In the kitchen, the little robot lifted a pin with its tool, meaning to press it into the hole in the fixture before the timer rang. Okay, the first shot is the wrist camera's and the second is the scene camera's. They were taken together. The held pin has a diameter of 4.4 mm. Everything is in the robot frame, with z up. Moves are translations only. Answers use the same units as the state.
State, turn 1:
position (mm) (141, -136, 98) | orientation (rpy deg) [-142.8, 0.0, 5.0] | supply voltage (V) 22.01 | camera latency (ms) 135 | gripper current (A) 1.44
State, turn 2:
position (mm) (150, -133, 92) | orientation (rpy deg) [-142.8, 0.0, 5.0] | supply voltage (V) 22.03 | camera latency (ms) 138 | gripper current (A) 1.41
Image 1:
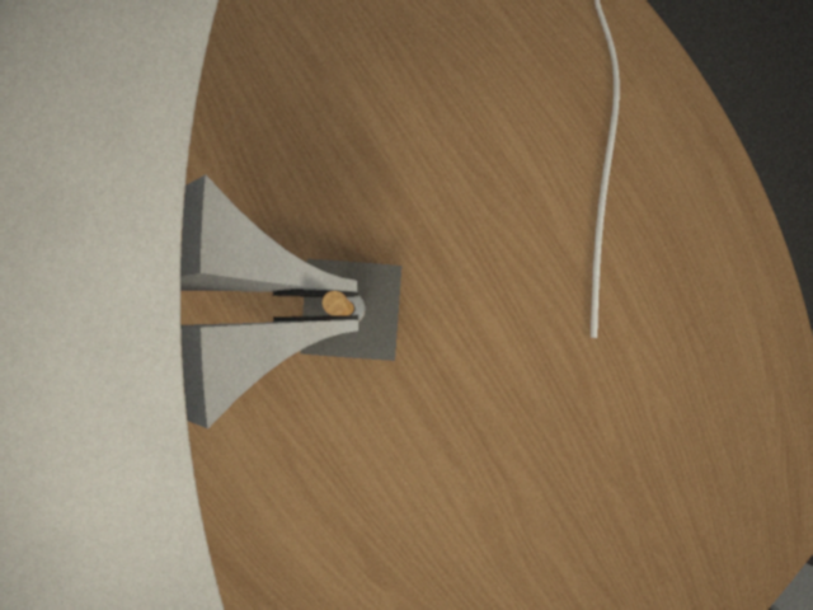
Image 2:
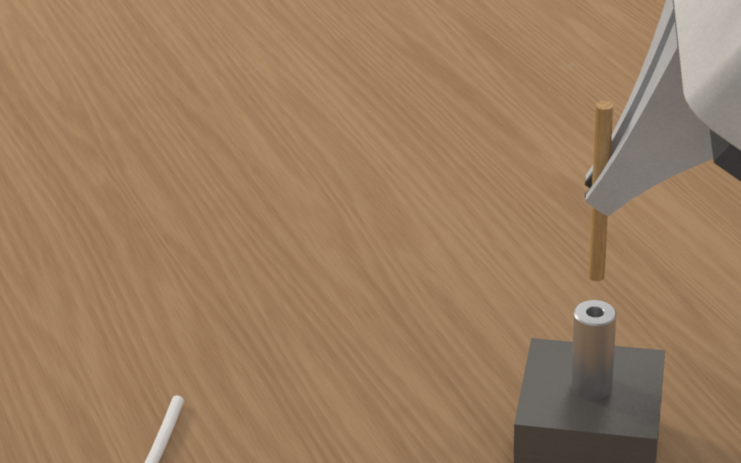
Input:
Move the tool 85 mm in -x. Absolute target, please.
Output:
(65, -133, 92)

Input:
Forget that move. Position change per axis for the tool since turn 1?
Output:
(9, 3, -6)

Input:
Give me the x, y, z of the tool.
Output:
(150, -133, 92)

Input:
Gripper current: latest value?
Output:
1.41 A
